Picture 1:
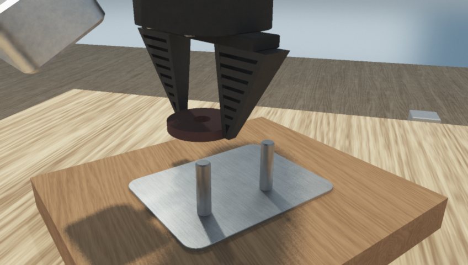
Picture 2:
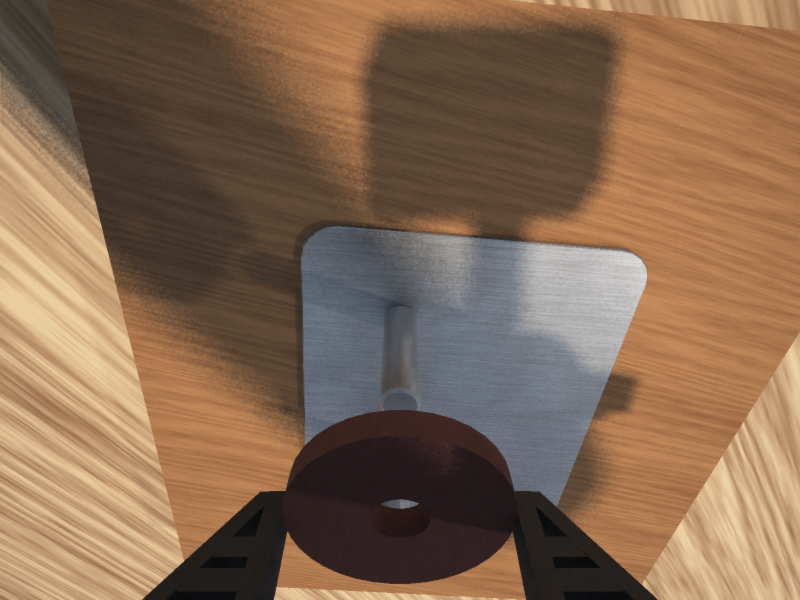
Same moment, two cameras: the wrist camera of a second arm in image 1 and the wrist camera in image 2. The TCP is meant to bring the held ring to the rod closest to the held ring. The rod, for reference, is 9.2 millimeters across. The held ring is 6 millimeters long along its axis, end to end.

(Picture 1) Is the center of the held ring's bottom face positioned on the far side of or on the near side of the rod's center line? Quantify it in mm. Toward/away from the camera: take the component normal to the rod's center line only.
0.0 mm

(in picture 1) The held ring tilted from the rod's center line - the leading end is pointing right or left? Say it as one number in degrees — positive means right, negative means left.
0

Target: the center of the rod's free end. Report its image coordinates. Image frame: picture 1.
x=203, y=162

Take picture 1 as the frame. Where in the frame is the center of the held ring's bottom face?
x=202, y=128

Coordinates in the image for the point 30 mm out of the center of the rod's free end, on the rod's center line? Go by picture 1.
x=201, y=114

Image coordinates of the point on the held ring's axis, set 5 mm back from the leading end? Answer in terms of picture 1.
x=201, y=120

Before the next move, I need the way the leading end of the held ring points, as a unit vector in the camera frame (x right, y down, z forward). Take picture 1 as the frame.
[-0.01, 0.92, 0.38]

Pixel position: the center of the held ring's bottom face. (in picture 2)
x=400, y=490

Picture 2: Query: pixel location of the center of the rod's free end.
x=400, y=405

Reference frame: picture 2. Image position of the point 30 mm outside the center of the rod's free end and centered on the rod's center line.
x=399, y=533

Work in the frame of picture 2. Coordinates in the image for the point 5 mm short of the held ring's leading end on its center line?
x=400, y=515

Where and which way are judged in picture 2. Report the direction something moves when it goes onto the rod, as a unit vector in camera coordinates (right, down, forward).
[0.00, -0.51, 0.86]

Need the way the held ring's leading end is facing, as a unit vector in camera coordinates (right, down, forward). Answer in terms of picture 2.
[0.00, -0.51, 0.86]

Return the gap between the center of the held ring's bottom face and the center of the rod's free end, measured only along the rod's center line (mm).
21.7 mm

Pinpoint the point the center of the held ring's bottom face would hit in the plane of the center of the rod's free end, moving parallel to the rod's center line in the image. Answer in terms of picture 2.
x=400, y=405

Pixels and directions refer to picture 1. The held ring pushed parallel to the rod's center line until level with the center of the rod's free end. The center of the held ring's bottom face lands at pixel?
x=202, y=162

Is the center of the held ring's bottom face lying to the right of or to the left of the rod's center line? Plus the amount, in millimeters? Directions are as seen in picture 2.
0.0 mm
